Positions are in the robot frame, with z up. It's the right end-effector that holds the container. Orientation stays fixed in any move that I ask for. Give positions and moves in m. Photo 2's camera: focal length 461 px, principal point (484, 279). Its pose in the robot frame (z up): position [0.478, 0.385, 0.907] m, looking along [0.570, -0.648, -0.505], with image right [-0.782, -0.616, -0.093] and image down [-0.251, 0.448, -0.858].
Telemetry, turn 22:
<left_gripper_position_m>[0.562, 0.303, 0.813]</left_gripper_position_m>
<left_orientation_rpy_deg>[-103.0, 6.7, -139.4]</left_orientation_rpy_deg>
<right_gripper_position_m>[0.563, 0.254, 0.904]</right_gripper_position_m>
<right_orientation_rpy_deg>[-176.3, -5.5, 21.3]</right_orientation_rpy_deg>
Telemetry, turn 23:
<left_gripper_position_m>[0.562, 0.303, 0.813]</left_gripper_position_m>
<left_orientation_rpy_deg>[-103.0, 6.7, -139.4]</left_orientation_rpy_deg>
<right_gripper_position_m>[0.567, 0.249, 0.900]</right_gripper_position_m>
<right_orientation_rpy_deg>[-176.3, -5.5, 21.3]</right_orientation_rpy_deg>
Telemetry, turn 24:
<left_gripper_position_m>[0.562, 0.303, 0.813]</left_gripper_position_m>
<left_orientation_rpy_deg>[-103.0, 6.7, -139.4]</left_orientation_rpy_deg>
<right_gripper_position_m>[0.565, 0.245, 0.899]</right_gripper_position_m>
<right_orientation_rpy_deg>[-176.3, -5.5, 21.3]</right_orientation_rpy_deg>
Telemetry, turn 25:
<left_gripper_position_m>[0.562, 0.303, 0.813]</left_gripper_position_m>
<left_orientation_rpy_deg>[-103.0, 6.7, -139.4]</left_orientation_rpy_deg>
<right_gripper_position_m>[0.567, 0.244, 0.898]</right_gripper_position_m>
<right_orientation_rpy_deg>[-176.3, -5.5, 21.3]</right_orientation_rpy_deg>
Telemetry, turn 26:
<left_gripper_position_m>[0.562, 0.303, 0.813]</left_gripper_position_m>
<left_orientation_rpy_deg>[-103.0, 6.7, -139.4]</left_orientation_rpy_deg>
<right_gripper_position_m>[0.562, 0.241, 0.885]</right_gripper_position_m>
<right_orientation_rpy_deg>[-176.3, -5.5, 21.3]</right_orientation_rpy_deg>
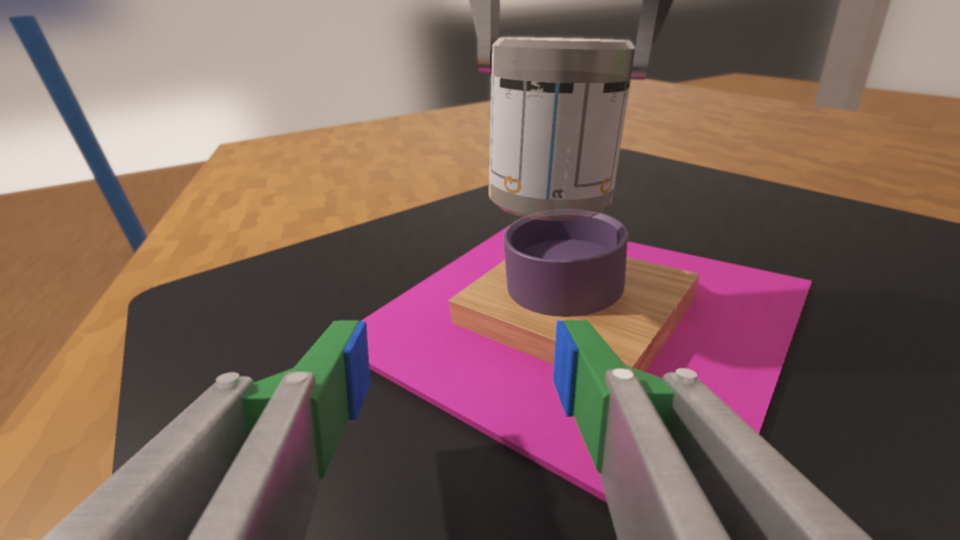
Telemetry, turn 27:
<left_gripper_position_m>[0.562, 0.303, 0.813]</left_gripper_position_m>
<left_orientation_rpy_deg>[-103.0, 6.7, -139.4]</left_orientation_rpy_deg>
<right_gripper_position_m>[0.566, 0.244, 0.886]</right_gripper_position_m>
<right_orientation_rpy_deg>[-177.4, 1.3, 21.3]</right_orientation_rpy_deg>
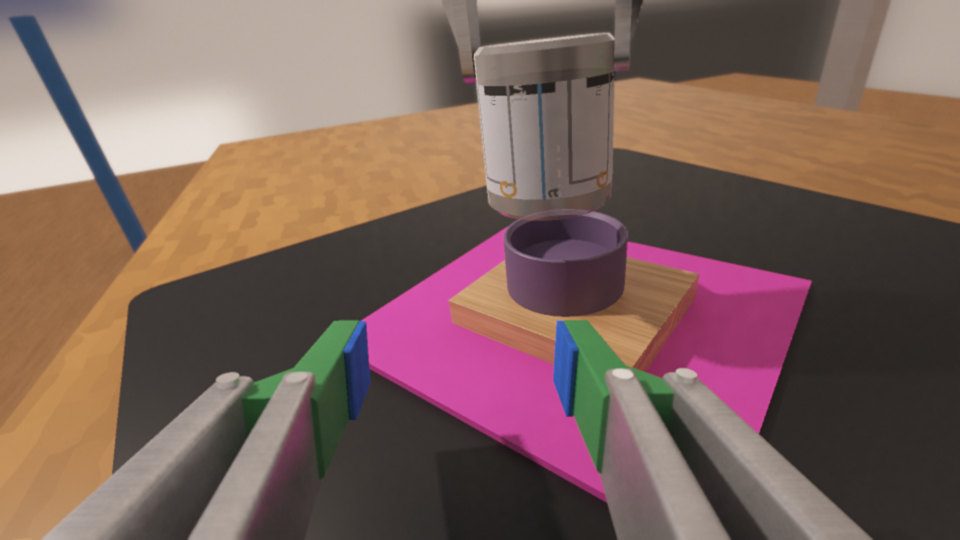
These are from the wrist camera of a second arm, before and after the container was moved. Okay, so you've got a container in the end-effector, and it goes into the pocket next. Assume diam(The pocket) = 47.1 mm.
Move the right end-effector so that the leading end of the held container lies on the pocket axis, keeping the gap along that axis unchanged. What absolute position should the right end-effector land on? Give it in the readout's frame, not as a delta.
[0.572, 0.223, 0.886]
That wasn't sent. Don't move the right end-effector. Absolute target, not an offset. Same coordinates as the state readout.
[0.566, 0.244, 0.886]
